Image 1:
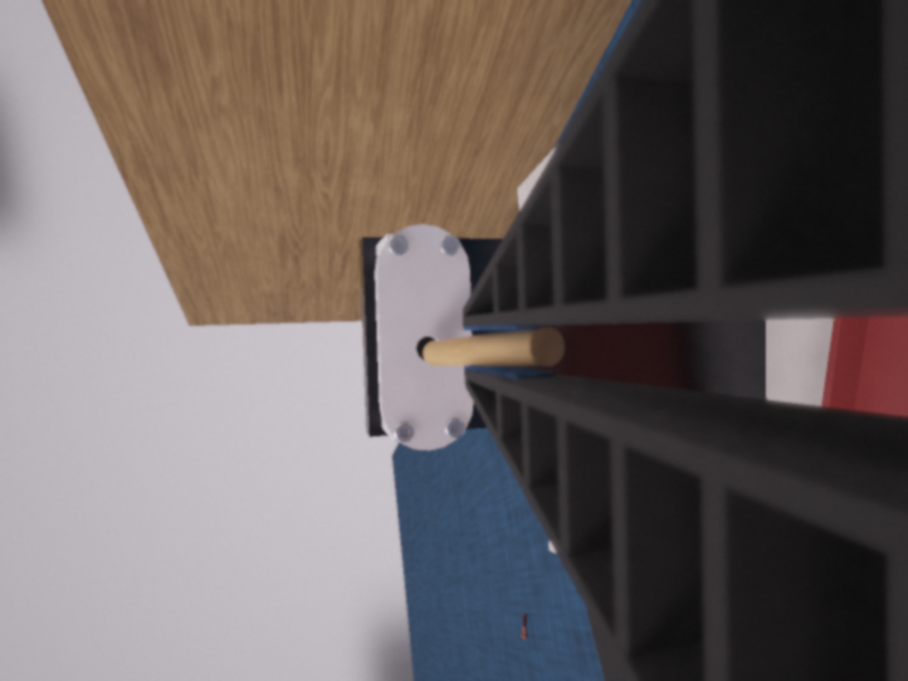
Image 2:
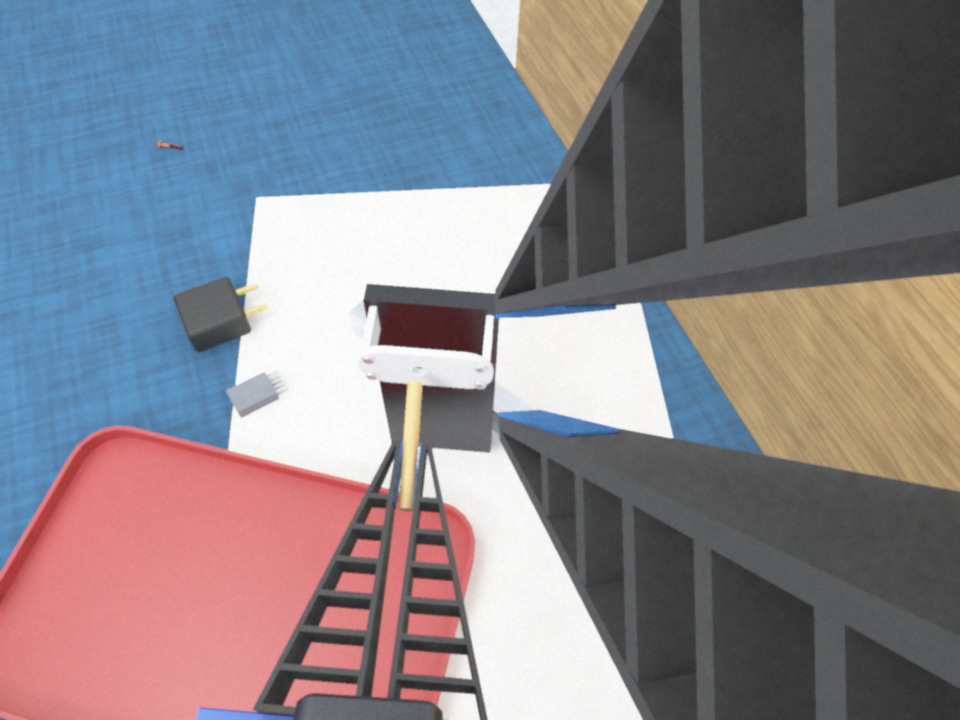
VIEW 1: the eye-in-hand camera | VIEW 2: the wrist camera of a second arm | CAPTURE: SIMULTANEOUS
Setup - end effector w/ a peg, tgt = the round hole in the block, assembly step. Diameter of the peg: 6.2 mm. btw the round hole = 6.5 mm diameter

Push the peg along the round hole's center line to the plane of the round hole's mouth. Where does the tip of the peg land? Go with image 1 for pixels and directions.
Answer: [429, 352]
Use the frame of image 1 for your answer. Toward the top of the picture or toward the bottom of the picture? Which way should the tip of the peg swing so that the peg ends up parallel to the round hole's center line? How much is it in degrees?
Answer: 4 deg up
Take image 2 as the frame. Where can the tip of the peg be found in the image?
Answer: [414, 383]
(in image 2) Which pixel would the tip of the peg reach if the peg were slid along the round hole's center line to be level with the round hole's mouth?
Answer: [416, 371]
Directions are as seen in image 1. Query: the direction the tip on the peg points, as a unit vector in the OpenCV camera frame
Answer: [-0.35, 0.04, 0.94]
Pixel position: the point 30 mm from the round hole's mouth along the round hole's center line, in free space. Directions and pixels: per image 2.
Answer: [409, 433]
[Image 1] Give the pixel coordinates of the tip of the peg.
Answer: [435, 353]
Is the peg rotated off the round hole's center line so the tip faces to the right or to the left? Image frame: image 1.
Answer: Left
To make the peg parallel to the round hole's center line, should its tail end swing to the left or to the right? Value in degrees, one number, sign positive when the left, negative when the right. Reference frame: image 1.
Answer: 5
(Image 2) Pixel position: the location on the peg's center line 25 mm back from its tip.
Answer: [411, 438]
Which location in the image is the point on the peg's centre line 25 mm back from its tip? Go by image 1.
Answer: [473, 350]
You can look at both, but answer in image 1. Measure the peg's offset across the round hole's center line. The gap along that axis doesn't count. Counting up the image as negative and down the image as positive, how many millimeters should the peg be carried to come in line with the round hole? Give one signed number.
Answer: -1.0 mm
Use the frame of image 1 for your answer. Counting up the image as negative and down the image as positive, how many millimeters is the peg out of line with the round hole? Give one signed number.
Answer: +1.0 mm
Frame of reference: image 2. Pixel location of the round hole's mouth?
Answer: [419, 371]
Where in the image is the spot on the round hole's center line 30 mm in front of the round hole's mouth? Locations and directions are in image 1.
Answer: [460, 354]
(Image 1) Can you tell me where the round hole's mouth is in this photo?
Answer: [428, 348]
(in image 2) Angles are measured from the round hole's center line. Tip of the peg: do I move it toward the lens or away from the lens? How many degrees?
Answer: Away from the lens, 5°
